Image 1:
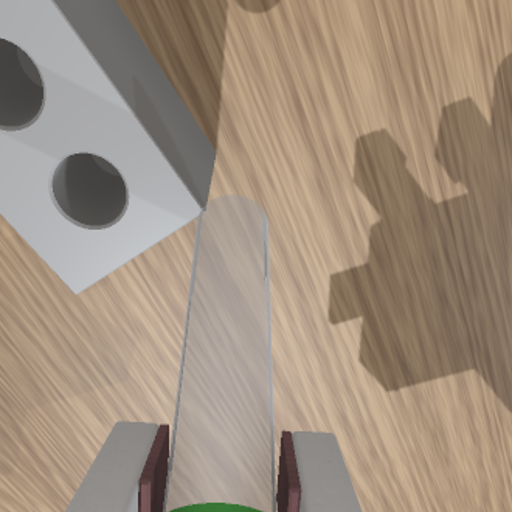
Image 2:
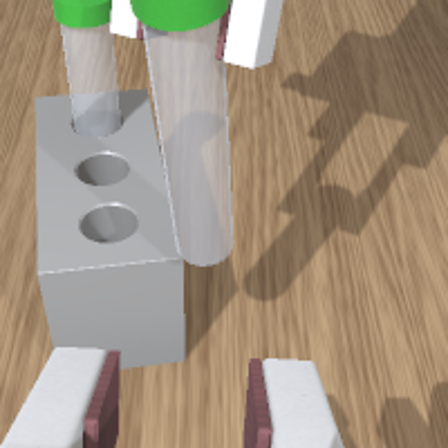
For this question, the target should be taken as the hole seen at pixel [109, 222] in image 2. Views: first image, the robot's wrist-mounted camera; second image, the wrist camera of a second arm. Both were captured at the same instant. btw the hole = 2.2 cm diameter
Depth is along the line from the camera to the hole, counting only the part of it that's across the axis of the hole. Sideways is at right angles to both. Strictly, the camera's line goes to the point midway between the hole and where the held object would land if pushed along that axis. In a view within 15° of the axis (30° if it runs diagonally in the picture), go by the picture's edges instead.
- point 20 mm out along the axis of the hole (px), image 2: [104, 180]
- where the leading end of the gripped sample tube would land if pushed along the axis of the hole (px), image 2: [204, 264]
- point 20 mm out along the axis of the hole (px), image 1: [71, 217]
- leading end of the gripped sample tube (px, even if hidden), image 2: [204, 244]
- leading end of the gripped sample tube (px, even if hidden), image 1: [232, 224]
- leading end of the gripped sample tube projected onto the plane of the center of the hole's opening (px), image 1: [233, 212]
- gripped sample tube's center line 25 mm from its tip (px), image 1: [230, 278]
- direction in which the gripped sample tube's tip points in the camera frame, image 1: [0.01, -0.73, 0.68]
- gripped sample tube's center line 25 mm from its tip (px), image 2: [200, 197]
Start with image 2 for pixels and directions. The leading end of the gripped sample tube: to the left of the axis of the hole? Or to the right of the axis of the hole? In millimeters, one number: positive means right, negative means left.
+34.7
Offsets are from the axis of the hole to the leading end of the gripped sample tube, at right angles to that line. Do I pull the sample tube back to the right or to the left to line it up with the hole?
left
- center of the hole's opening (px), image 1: [88, 191]
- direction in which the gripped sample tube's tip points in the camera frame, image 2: [0.05, 0.56, 0.83]
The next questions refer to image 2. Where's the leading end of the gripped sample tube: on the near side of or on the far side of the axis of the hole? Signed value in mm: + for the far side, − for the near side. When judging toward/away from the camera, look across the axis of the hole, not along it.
-25.6
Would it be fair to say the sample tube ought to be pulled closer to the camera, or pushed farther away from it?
pushed
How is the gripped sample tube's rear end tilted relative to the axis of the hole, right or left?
left
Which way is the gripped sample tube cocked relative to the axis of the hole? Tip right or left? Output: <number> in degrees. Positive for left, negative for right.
-4.7
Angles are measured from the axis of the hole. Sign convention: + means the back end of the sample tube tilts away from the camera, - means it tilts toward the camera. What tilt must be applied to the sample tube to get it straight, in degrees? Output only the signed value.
+9.4
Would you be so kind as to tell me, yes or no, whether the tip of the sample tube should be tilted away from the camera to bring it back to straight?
No
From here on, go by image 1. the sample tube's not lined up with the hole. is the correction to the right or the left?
to the left
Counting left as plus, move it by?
41.6 mm
